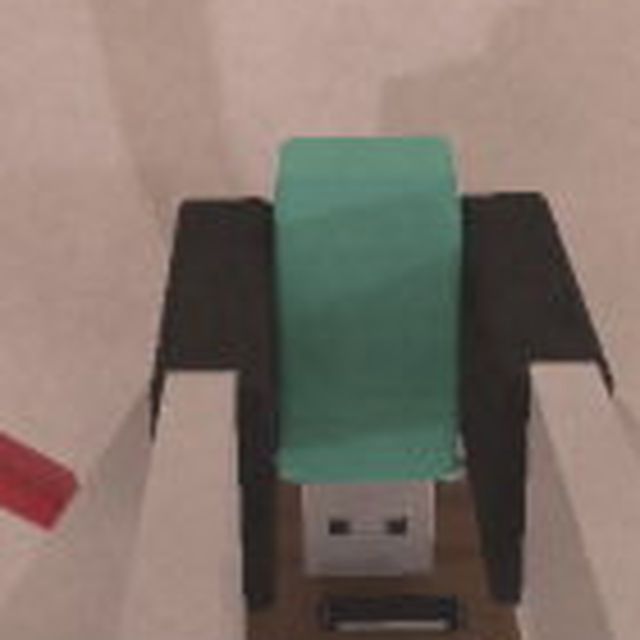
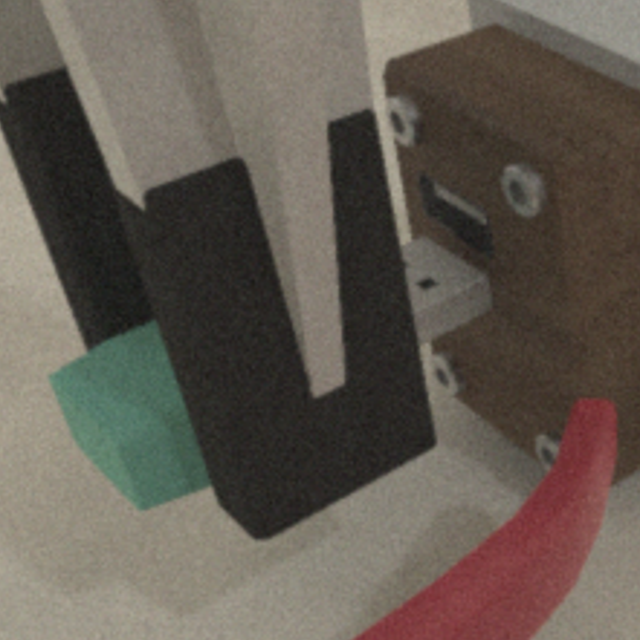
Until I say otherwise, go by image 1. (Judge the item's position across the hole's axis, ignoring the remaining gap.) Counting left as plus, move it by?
-2 mm
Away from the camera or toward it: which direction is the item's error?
Away from the camera.
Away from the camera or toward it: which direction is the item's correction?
Toward the camera.
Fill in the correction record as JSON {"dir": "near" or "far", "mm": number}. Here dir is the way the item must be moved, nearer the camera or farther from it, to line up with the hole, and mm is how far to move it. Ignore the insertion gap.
{"dir": "near", "mm": 6}
